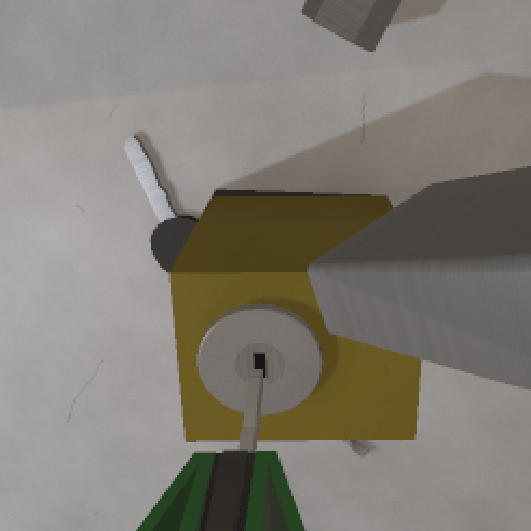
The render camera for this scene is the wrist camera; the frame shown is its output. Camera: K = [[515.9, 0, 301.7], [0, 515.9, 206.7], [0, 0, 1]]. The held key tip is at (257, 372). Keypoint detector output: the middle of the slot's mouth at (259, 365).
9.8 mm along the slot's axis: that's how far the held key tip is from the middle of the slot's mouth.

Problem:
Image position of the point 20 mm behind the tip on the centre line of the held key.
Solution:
(249, 435)
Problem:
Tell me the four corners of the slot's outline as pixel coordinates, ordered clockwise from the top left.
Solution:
(252, 352), (265, 352), (266, 377), (254, 377)
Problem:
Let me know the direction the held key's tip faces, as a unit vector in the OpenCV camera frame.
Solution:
[0.00, -0.31, 0.95]
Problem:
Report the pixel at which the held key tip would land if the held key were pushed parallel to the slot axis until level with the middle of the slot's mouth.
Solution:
(260, 348)
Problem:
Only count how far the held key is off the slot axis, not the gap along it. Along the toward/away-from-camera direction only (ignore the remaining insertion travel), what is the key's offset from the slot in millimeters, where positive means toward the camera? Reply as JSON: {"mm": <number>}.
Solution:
{"mm": 4.9}
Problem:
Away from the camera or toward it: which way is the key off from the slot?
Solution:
toward
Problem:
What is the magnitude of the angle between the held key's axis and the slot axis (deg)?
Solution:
1
